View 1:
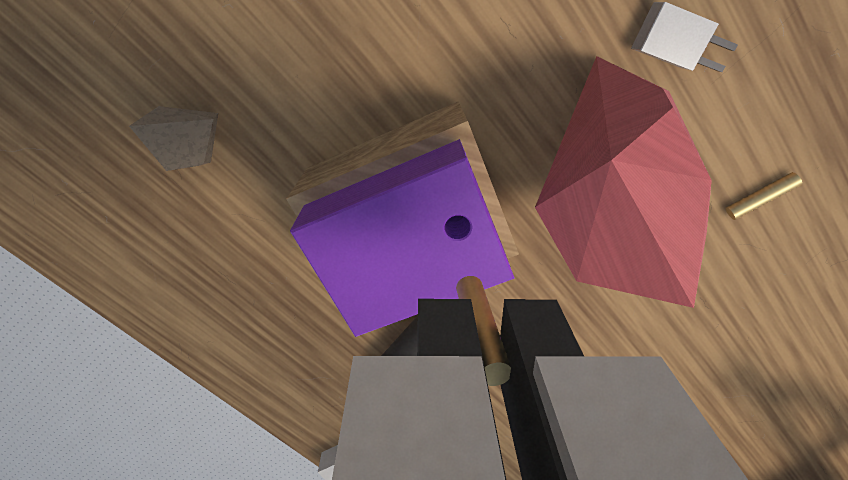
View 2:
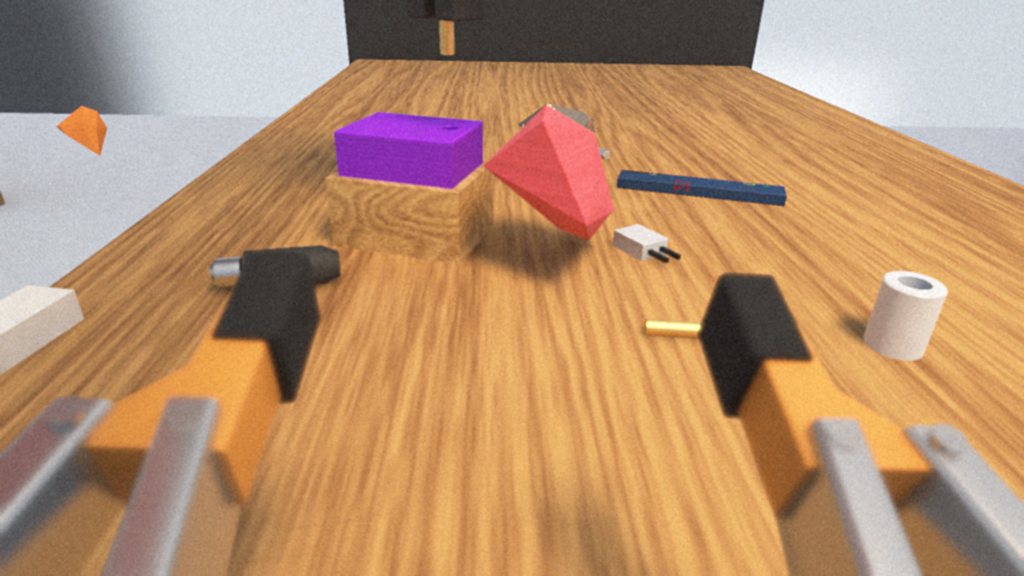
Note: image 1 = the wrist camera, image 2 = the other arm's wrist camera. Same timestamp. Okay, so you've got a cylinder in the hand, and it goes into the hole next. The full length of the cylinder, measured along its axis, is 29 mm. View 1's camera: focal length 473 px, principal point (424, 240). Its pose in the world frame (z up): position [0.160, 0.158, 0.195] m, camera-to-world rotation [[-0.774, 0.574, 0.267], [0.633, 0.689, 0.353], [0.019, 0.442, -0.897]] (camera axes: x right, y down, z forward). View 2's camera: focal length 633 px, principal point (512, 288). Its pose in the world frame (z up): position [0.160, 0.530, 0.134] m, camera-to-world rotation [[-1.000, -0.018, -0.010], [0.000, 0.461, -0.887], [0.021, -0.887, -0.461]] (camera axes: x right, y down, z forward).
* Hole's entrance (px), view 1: (457, 228)
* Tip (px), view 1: (469, 286)
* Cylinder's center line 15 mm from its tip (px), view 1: (481, 326)
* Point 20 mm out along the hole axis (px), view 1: (463, 258)
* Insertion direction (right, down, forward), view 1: [-0.02, -0.44, 0.90]
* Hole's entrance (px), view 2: (449, 127)
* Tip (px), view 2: (447, 53)
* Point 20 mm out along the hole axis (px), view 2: (448, 85)
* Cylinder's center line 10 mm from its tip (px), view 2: (446, 30)
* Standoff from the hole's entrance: 34.8 mm
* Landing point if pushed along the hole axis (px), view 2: (449, 127)
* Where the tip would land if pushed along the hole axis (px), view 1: (457, 228)

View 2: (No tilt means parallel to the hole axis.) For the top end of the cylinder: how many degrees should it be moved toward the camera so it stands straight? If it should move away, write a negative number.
-7°

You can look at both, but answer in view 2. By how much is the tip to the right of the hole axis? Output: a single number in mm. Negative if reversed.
-0.1

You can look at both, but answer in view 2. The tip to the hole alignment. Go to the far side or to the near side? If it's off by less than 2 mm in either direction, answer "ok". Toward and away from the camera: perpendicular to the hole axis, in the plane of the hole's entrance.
ok

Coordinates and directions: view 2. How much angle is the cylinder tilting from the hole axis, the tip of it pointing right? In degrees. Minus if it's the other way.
0
